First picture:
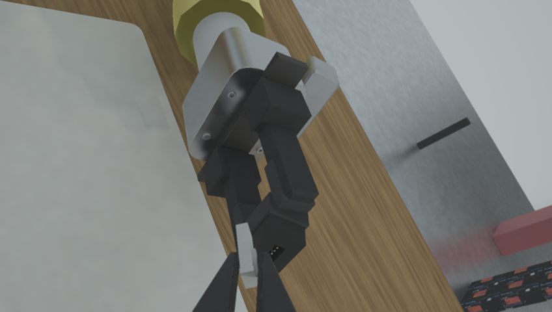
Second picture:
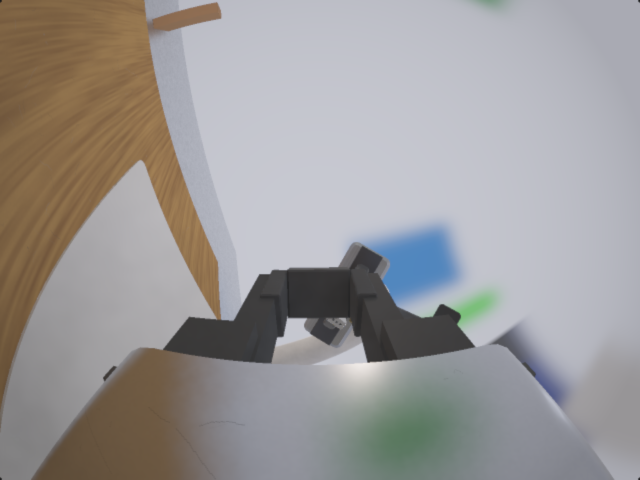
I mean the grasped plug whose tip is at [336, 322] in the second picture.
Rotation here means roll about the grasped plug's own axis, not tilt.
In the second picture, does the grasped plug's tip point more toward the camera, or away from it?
toward

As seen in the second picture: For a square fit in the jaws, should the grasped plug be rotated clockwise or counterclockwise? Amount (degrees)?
counterclockwise, 8 deg

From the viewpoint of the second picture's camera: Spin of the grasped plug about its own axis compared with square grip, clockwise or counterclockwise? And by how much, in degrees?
clockwise, 8 deg

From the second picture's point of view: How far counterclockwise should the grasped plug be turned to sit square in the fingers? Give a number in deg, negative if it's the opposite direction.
8

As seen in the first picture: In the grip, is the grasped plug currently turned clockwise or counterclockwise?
counterclockwise
